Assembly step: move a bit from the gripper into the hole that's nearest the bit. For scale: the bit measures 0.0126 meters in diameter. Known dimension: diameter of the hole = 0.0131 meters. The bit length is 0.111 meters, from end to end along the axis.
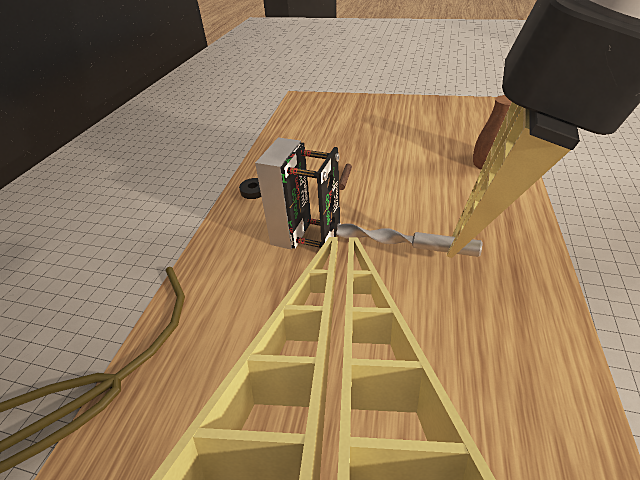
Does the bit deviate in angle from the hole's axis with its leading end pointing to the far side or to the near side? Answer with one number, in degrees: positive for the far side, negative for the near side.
1
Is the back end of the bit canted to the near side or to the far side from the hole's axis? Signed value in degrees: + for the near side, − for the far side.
1
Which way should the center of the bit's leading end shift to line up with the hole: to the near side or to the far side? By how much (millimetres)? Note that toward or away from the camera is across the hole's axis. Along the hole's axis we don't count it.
Hard to tell from this view: probably between 11 mm to the near side and 2 mm to the far side. I'd look again from closer, or from another side.
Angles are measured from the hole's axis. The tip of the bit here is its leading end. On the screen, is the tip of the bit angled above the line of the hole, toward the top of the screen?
No
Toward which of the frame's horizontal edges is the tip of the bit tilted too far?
Toward the bottom edge
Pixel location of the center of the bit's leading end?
(338, 229)
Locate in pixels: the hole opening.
(332, 224)
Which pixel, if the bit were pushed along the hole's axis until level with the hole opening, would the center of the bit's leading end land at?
(332, 228)
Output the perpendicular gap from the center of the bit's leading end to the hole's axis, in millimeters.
4
